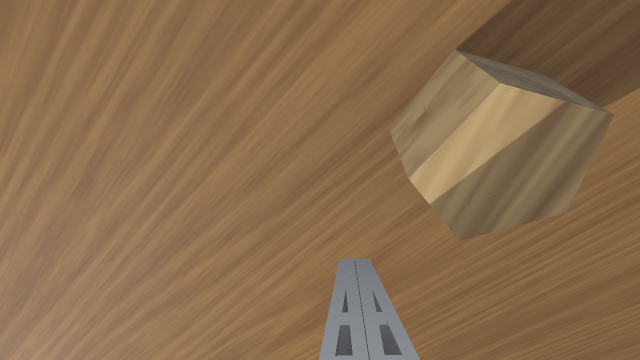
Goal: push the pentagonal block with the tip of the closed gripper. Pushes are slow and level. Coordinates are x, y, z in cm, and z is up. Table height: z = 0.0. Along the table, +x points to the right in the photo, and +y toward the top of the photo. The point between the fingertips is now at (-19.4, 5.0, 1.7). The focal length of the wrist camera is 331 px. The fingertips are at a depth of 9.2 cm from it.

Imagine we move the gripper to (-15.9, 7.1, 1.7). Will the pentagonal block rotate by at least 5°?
Yes.

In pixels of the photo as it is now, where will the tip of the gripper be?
(502, 216)

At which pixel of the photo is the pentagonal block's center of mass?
(483, 145)
